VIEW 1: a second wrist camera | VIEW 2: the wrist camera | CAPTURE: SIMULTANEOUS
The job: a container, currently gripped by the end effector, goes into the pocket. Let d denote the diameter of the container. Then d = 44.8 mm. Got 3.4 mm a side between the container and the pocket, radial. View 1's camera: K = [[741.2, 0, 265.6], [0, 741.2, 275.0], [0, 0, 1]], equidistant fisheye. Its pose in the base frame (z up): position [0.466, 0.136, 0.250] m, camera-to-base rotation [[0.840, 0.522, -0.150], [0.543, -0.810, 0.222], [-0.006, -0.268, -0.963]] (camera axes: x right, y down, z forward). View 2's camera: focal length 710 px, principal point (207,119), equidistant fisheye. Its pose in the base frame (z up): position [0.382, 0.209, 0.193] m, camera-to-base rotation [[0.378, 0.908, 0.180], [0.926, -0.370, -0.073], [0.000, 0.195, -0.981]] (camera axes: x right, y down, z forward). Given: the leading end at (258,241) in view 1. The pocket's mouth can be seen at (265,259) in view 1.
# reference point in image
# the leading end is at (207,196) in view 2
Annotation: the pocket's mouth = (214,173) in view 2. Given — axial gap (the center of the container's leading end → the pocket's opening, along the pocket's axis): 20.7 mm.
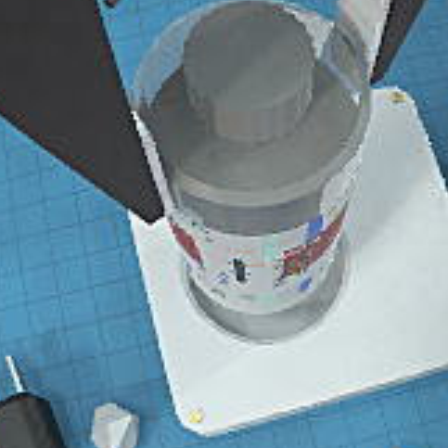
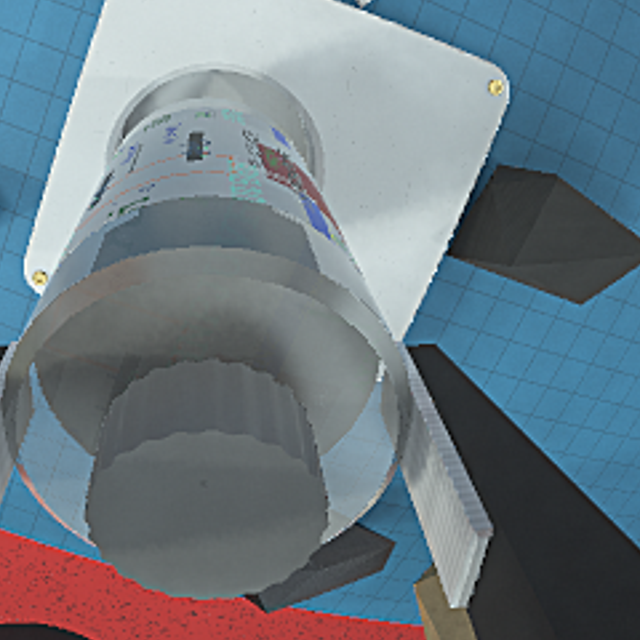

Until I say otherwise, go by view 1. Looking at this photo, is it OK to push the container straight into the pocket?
Yes. It's lined up and straight, so guide it straight in.
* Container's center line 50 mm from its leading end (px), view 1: (254,173)
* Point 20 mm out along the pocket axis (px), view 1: (264,239)
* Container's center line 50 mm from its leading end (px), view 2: (207,292)
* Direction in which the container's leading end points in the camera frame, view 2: [0.00, -0.20, 0.98]
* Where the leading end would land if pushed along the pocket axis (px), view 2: (207,171)
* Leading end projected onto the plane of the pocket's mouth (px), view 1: (259,261)
